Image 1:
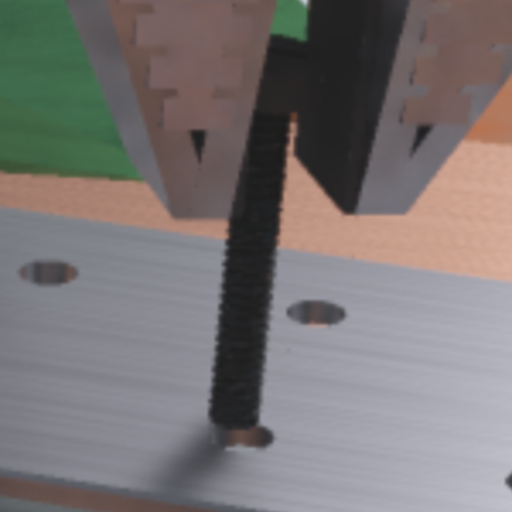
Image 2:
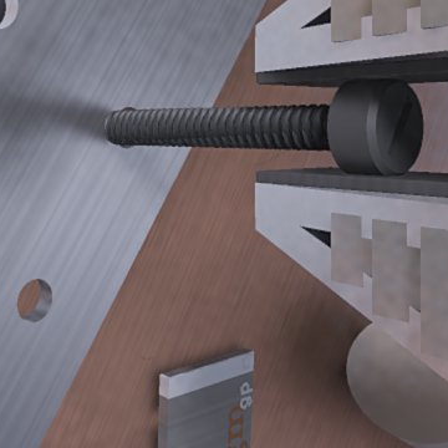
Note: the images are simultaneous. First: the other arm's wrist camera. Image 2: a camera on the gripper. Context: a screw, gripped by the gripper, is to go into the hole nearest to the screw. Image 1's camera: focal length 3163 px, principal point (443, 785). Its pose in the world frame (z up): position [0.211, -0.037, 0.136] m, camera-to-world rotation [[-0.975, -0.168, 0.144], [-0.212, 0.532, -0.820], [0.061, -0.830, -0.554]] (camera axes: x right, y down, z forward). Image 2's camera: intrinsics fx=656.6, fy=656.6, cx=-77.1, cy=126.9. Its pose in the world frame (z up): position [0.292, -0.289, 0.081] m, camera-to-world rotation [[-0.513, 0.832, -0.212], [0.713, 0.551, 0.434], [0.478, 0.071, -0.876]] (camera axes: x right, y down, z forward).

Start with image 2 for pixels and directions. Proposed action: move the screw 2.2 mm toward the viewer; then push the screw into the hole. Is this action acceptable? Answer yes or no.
No. That move goes the wrong way. Tilt the screw's rear end 4° toward the bottom of the picture, pivoting on its tip. Shift the screw 2.2 mm away from the viewer. Then guide it straight in.
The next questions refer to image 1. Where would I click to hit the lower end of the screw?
(233, 419)
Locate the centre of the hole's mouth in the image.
(242, 436)
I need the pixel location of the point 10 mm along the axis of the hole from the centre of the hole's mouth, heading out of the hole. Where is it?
(245, 313)
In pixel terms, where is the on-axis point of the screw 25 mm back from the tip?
(266, 100)
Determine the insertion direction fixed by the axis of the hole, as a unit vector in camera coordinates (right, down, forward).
[-0.06, 0.83, 0.55]
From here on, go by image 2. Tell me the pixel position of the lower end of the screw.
(115, 127)
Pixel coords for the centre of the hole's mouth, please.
(128, 127)
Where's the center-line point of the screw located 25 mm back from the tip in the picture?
(348, 127)
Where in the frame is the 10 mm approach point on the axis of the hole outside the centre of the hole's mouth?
(202, 134)
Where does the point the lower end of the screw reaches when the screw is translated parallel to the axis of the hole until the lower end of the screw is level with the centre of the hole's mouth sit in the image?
(113, 127)
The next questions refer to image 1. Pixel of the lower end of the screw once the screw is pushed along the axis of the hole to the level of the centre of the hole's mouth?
(233, 422)
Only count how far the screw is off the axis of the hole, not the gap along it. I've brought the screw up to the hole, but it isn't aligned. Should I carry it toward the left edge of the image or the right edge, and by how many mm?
The right edge, 0.7 mm
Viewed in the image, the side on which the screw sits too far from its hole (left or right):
Left
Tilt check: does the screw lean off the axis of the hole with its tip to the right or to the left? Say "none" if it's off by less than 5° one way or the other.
none
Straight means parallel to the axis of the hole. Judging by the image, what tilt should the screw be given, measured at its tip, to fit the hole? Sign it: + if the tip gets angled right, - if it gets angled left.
4°
